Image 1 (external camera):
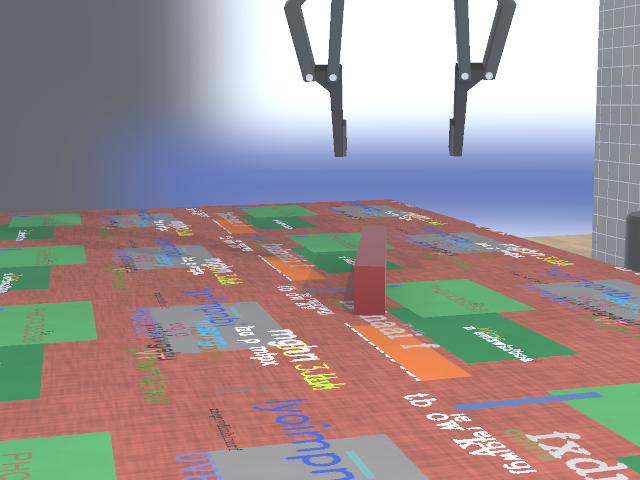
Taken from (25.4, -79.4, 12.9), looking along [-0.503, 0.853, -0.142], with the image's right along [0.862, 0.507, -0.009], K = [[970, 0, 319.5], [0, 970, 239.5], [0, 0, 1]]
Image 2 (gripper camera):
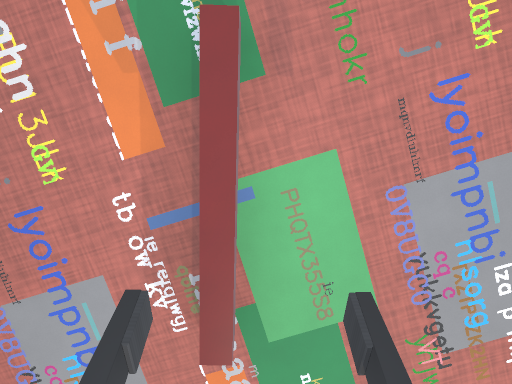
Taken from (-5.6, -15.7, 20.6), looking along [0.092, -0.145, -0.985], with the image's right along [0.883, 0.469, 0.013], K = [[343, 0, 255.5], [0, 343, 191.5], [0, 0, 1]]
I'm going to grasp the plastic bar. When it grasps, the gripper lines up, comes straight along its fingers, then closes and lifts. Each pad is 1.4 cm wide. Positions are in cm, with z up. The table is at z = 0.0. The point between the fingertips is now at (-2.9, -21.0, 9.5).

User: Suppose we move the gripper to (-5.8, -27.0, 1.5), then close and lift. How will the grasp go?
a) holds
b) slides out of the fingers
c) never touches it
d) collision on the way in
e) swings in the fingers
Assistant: d
